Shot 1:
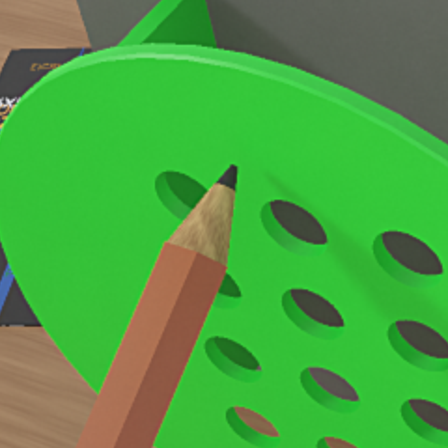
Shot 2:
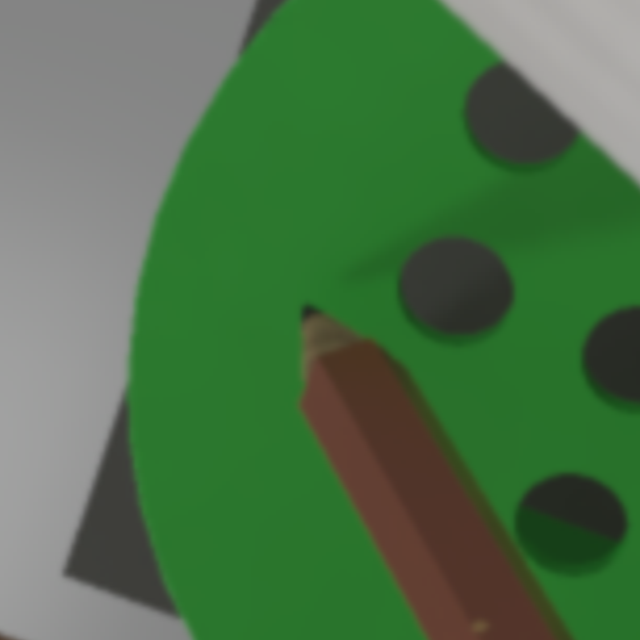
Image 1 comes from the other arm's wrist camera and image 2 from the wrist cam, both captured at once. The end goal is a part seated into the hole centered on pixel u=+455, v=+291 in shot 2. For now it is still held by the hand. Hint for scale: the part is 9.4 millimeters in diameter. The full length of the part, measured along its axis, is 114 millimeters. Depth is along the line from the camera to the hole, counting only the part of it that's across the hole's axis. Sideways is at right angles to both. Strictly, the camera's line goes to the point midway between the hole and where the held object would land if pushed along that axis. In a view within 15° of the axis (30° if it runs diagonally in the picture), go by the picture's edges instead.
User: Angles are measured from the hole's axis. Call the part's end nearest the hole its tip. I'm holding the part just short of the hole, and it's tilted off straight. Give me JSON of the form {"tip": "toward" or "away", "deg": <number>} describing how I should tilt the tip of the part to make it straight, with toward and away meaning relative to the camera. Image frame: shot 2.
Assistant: {"tip": "away", "deg": 2}

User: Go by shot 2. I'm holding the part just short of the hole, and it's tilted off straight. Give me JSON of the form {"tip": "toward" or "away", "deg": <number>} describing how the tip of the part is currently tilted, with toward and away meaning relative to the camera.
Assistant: {"tip": "toward", "deg": 2}

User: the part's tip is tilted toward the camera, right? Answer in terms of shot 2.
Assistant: yes

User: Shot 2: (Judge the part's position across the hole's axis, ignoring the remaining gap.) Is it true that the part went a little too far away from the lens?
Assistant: Yes

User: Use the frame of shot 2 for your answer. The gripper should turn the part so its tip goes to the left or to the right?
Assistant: So the tip goes to the right.

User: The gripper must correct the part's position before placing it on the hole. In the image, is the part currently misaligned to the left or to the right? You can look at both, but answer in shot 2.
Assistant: To the left

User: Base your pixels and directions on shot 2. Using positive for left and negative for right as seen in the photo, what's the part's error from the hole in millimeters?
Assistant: +11.1 mm
